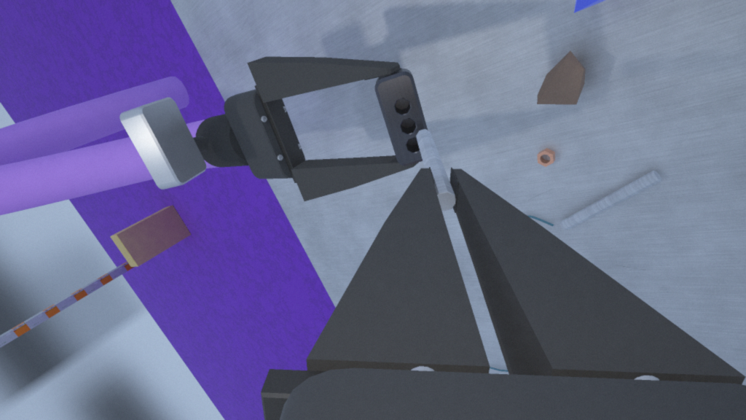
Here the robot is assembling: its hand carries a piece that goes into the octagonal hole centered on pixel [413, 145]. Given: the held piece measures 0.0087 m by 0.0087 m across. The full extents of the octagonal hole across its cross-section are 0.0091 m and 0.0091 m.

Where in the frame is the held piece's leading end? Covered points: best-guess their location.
[423, 136]
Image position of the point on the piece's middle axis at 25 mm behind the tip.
[428, 150]
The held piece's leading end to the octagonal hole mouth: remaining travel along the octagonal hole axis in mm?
9.6 mm
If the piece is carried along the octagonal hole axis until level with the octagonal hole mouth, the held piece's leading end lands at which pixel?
[422, 132]
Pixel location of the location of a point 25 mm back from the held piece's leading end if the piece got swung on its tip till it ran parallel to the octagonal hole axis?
[427, 148]
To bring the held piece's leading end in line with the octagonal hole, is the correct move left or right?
Left
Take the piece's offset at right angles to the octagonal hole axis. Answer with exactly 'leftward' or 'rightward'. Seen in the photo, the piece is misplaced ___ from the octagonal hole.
rightward
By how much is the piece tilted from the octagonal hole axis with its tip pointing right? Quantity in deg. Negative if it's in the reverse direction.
-1
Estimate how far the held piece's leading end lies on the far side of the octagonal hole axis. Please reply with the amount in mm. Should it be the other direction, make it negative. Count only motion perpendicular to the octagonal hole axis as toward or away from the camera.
-6.9
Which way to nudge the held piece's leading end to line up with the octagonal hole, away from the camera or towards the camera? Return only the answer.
Away
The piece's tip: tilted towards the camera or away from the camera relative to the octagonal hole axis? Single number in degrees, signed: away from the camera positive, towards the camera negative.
-4
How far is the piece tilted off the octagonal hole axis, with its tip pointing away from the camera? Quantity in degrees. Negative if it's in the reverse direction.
-4
